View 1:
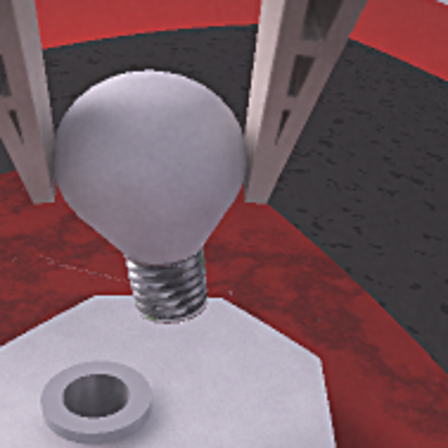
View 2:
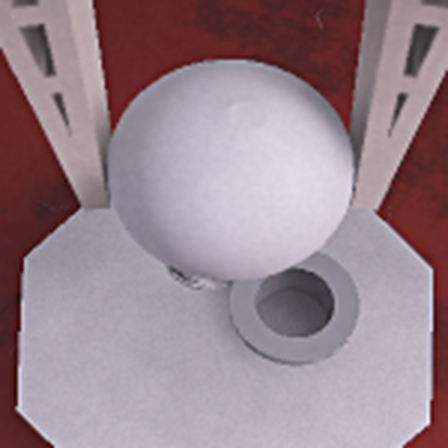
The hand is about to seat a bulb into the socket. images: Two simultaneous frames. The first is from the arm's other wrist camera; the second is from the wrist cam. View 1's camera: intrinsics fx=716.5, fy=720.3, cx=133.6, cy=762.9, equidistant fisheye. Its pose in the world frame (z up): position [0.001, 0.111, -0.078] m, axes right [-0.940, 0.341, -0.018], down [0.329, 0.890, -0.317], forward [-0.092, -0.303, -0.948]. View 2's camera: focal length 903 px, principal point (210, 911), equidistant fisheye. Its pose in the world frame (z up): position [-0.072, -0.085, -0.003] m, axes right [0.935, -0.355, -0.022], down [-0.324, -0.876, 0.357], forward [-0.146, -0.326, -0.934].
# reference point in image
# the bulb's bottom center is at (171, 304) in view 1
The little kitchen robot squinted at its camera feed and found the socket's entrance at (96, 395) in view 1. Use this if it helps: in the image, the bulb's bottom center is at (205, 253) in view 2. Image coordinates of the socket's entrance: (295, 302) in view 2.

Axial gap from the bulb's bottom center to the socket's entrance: 30.1 mm

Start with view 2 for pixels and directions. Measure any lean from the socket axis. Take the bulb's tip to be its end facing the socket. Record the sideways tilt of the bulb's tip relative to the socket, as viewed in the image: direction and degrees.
Left, 7°

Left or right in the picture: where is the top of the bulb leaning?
Right
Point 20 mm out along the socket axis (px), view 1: (91, 336)

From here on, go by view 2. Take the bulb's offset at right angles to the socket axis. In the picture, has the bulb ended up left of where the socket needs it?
Yes

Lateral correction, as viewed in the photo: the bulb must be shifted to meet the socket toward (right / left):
Right
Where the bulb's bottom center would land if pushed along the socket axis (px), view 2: (209, 298)
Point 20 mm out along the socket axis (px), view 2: (301, 274)
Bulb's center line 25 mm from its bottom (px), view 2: (220, 203)
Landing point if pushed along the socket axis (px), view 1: (169, 396)
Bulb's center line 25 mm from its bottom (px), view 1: (158, 213)
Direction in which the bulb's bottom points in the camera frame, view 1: [0.14, 0.31, 0.94]
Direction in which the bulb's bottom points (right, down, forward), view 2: [-0.10, -0.35, 0.93]

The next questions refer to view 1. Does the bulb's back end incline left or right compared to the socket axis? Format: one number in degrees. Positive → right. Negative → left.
-7

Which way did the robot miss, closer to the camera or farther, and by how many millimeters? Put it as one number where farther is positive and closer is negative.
-1.4 mm

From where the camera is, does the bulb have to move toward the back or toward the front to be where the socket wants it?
back

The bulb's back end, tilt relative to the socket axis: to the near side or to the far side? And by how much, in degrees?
0°
